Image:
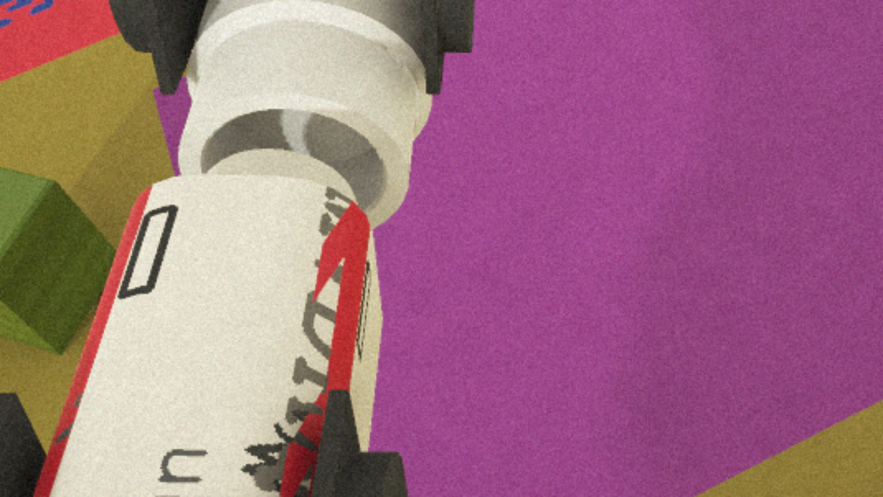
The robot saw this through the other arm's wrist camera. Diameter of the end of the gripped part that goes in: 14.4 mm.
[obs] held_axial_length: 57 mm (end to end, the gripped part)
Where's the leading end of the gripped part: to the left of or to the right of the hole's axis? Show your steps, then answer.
Tip at [280, 198], hole at [294, 173]
Gap along the axis ≈ 2.2 mm
Pushed straight in, it lands at [283, 180]
Its miss has a component of 9.1 px to the left
Scale that way ≈ 10.97 px/mm
Offset = 9.1 / 10.97 = 0.8 mm
Answer: Left
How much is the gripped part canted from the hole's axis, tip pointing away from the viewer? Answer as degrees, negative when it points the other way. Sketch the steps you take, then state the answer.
If it were straight, the gripped part would be seen about 52° from end-on
It's seen about 52° from end-on
Its back end leans 52 - 52 = 0°
Answer: 0
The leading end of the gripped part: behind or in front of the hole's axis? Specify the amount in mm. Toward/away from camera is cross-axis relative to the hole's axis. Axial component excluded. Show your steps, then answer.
Tip at [280, 198], hole at [294, 173]
Gap along the axis ≈ 2.2 mm
Pushed straight in, it lands at [283, 180]
Its miss has a component of 8.9 px away from the viewer
Scale that way ≈ 6.92 px/mm
Offset = 8.9 / 6.92 = 1.3 mm
Answer: 1.3 mm behind
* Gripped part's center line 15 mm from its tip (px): [249, 342]
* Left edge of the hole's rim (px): [204, 157]
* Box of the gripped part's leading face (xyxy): [204, 149, 354, 244]
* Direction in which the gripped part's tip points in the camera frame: [0.01, -0.69, 0.73]
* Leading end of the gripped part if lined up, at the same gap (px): [290, 191]
